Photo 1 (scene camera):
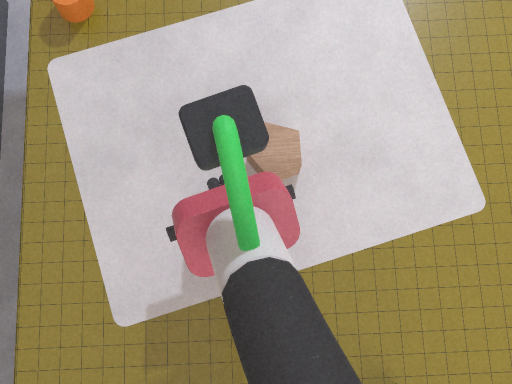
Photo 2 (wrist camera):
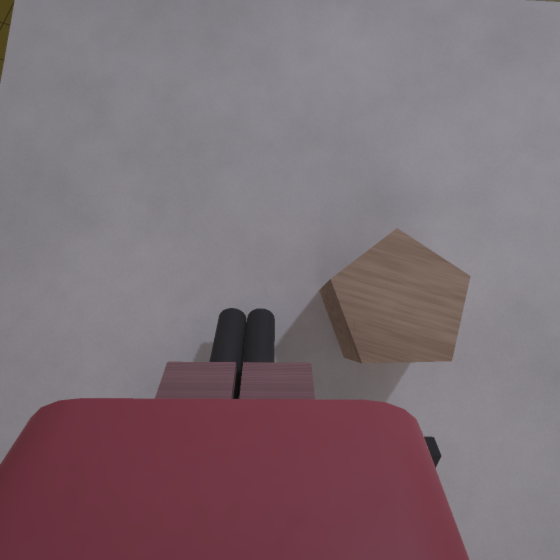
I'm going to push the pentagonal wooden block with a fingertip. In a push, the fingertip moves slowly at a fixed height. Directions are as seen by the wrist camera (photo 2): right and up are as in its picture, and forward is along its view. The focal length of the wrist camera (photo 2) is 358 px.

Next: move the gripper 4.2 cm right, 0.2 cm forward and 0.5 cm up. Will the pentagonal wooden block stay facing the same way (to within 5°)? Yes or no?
Yes
